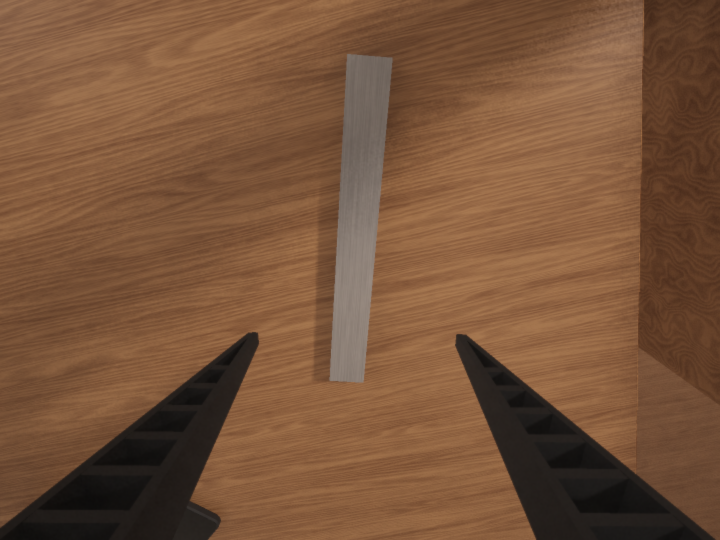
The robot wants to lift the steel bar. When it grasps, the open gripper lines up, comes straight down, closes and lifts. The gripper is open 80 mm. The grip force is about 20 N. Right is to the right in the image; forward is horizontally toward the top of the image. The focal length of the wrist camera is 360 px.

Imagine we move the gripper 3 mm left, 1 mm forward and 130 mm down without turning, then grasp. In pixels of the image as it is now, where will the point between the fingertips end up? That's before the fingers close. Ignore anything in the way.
[354, 250]

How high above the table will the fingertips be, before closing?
23 mm

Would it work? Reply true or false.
false

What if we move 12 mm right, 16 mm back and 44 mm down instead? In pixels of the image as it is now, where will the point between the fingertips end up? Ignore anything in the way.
[380, 325]

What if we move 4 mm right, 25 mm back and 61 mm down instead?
[364, 324]

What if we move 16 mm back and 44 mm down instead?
[357, 324]

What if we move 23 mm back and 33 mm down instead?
[357, 346]

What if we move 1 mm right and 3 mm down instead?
[359, 335]

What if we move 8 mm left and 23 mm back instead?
[338, 386]

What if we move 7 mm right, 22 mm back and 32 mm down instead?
[370, 346]
